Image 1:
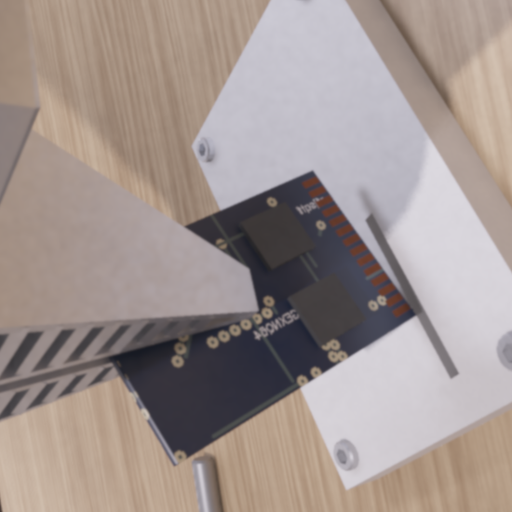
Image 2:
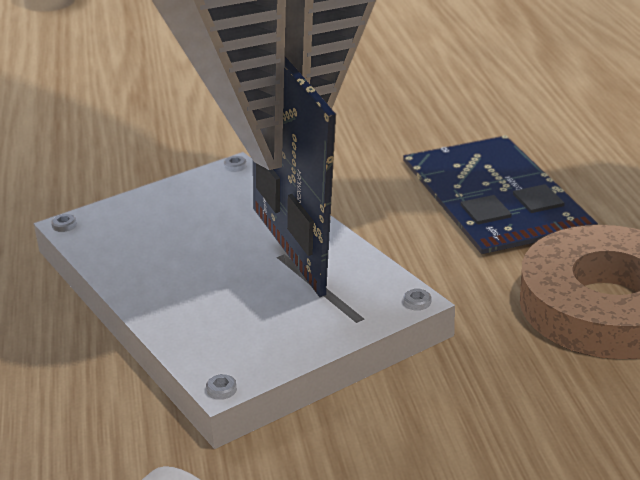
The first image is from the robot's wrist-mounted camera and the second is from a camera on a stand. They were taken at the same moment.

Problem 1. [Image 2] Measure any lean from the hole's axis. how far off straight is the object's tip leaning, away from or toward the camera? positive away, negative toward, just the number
+14°
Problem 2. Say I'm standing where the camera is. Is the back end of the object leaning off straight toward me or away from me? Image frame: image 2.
Toward
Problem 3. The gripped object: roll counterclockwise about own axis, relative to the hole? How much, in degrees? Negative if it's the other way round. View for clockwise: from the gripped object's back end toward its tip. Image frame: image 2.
-4
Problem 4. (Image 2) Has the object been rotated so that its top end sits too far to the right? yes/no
yes
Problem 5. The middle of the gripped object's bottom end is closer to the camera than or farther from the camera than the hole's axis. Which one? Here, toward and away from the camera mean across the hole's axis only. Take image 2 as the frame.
farther
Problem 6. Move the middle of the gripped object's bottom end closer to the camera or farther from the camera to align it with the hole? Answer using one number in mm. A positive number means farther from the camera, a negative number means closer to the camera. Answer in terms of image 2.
-8.9
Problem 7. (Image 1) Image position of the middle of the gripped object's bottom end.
(361, 242)
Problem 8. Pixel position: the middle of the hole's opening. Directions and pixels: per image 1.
(409, 292)
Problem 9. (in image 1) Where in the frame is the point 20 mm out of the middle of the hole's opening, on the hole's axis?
(312, 312)
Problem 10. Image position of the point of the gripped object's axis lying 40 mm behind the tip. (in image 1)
(172, 341)
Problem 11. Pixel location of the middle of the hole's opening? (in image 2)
(318, 287)
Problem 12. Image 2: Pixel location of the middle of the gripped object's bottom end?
(288, 251)
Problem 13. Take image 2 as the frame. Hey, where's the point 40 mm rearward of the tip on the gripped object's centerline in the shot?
(291, 107)
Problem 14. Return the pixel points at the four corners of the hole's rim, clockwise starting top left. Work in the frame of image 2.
(276, 257), (284, 254), (365, 319), (356, 323)
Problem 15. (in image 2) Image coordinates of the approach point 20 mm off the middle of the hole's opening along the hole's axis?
(314, 205)
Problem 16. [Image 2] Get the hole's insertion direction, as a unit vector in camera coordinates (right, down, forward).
[0.04, 0.84, 0.53]
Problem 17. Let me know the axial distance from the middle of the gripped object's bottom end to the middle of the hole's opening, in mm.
3.7 mm
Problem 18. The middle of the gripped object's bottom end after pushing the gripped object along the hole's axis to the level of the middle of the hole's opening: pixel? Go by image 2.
(289, 265)
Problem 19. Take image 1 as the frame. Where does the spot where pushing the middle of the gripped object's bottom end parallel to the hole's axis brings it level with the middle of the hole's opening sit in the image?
(378, 239)
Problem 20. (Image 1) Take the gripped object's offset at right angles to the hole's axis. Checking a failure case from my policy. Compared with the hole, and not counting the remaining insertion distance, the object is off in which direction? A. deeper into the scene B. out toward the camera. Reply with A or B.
A
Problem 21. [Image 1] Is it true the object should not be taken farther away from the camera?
Yes
